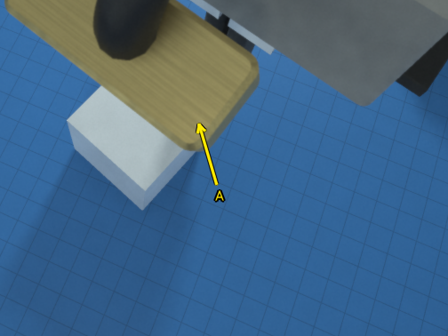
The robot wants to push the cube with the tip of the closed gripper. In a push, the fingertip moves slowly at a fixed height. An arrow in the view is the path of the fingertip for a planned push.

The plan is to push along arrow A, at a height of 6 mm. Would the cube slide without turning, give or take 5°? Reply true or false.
false
